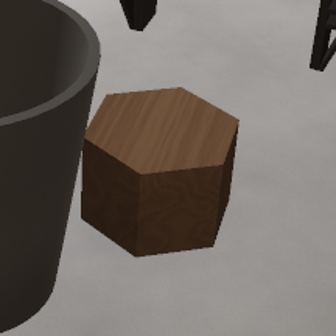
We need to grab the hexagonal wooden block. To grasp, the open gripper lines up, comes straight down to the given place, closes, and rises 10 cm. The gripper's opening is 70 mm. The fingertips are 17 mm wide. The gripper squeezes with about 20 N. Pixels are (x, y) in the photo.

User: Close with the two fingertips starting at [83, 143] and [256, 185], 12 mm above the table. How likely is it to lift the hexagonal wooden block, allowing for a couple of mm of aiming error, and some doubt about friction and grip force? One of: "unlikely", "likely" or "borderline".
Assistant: likely
